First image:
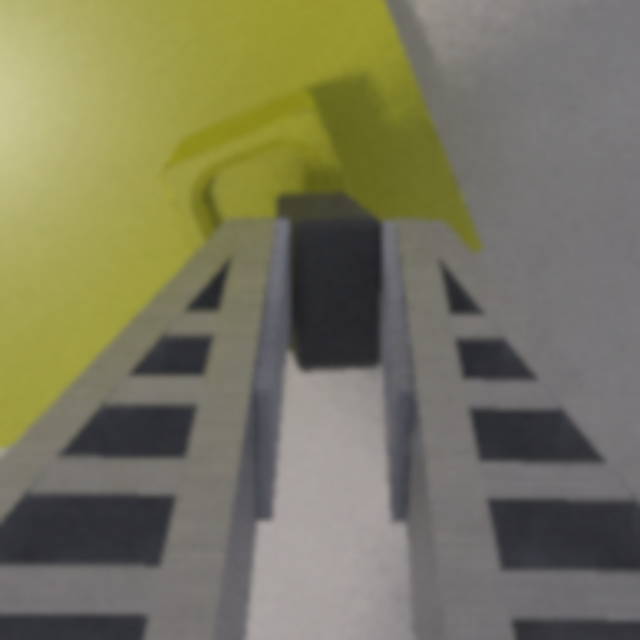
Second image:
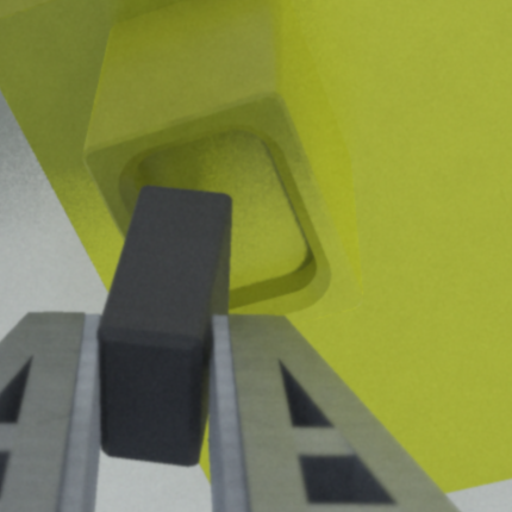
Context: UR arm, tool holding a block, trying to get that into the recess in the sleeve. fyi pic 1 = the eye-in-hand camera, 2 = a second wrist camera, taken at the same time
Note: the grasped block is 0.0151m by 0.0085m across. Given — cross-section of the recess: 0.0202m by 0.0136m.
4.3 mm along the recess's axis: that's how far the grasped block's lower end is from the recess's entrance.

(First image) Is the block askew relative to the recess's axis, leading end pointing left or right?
Left
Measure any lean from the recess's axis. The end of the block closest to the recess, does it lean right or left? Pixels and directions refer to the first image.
It leans left.
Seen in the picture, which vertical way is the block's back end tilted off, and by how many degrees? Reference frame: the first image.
Up, 3°
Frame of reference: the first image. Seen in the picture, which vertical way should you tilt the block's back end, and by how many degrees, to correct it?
Down, 3°
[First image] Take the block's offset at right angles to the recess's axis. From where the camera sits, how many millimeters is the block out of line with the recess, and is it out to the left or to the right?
3.7 mm, to the right
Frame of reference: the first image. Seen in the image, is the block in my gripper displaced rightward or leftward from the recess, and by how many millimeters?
Rightward, 3.7 mm
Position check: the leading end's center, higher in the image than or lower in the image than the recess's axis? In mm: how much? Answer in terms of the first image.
Lower, 1.1 mm
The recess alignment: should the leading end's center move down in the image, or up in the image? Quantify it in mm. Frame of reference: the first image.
Up, 1.1 mm
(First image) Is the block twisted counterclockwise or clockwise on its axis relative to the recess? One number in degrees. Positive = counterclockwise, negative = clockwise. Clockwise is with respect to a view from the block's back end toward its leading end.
-22
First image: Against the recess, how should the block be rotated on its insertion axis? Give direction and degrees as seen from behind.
Anticlockwise 22°
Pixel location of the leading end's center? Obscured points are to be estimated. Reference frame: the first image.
(311, 256)
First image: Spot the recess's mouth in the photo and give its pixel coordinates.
(279, 239)
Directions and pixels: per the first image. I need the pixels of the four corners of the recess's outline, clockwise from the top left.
(193, 184), (300, 140), (363, 293), (259, 337)
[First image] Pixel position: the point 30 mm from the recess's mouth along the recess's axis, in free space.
(282, 311)
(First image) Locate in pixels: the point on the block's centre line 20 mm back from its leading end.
(339, 295)
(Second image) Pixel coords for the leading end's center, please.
(186, 248)
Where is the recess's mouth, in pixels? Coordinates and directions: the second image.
(226, 232)
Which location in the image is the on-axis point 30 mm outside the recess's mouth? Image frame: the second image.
(215, 455)
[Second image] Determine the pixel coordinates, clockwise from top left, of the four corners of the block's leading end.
(150, 187), (225, 194), (221, 306), (150, 298)
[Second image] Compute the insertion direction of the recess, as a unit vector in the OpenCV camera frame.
[0.06, -0.56, 0.83]
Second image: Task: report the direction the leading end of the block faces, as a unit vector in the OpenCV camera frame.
[0.16, -0.59, 0.79]
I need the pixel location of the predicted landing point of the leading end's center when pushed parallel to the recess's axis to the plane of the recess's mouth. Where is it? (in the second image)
(189, 222)
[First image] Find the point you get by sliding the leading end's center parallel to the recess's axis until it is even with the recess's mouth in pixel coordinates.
(310, 248)
